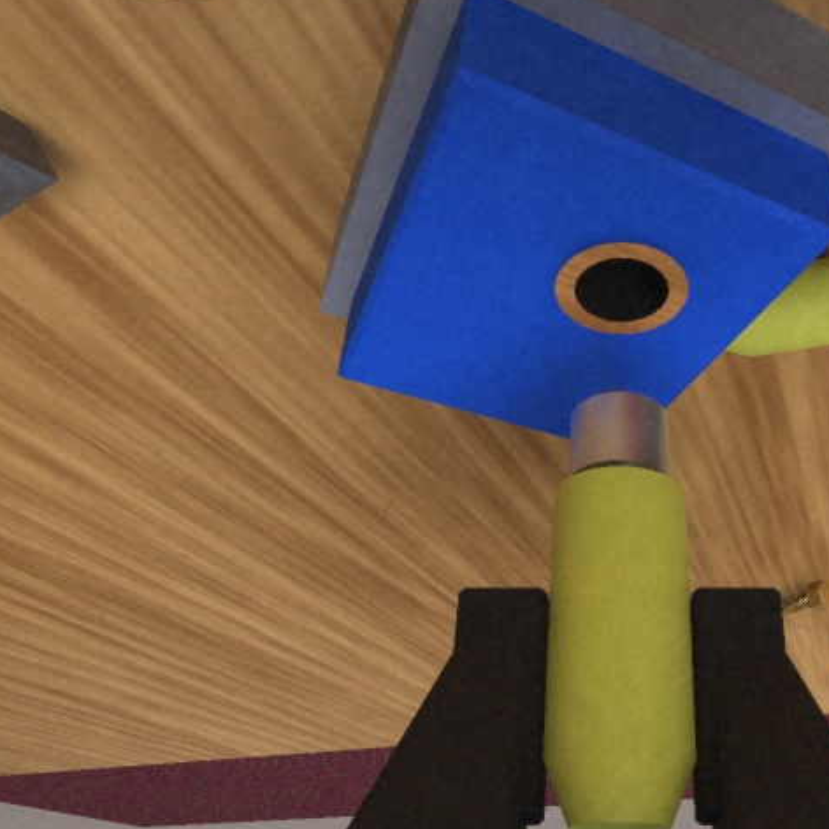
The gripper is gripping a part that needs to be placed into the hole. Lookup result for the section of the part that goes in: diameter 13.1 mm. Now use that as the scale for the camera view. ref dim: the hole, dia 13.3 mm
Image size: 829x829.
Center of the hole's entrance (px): (621, 291)
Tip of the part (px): (619, 408)
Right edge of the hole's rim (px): (668, 291)
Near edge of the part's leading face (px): (619, 388)
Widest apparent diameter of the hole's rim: 94 px
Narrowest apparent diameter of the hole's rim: 64 px
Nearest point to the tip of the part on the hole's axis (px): (621, 391)
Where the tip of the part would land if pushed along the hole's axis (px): (619, 309)

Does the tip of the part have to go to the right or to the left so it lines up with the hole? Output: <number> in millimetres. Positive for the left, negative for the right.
0

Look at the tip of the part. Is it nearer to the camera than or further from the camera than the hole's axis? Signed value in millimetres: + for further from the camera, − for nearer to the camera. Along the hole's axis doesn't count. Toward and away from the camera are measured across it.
4

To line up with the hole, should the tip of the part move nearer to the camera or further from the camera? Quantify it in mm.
Nearer, 4 mm
